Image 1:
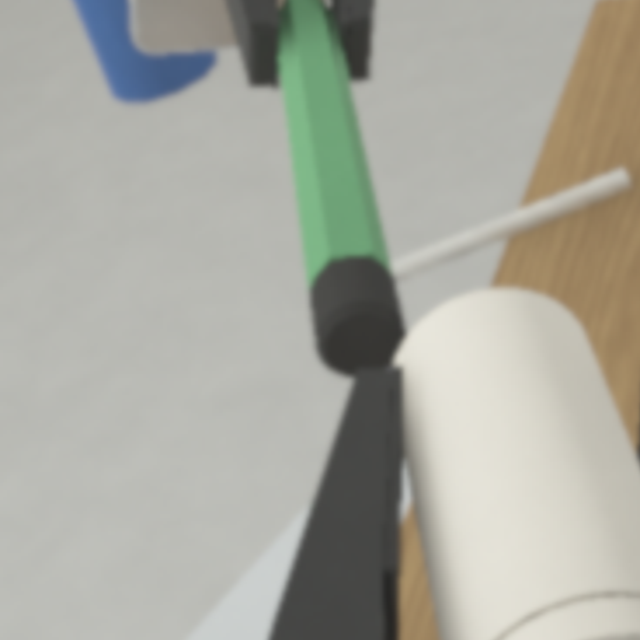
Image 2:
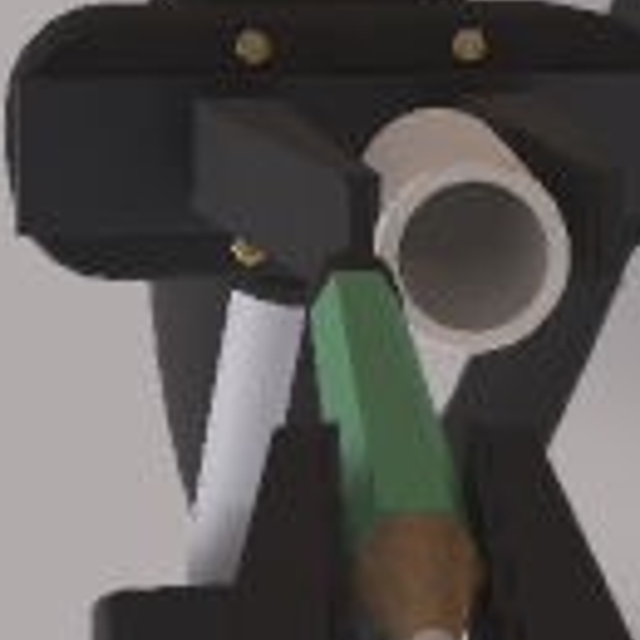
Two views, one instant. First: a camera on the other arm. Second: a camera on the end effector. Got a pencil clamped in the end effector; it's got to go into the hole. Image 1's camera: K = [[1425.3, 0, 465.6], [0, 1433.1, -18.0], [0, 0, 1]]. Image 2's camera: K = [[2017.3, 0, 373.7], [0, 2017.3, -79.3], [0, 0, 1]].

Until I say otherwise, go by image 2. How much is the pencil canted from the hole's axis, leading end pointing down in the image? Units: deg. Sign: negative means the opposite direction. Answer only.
0
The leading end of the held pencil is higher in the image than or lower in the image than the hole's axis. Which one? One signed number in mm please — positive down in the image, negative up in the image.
3.3
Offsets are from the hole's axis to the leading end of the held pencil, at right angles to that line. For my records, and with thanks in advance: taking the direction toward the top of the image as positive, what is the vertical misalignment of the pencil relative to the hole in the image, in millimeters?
-3.3 mm
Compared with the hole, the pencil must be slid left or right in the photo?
Right
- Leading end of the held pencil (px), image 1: (362, 345)
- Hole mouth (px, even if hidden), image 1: (491, 372)
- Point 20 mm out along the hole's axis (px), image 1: (460, 271)
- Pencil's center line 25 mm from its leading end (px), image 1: (340, 224)
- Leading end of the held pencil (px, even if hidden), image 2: (352, 290)
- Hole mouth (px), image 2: (473, 256)
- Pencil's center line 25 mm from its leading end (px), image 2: (363, 343)
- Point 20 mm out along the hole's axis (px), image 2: (493, 293)
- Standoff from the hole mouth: 2.4 mm
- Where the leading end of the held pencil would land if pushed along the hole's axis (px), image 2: (351, 286)
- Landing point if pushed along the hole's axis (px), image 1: (364, 358)
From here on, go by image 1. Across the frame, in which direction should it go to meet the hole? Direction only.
right
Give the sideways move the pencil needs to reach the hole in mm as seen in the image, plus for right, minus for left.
+13.0 mm
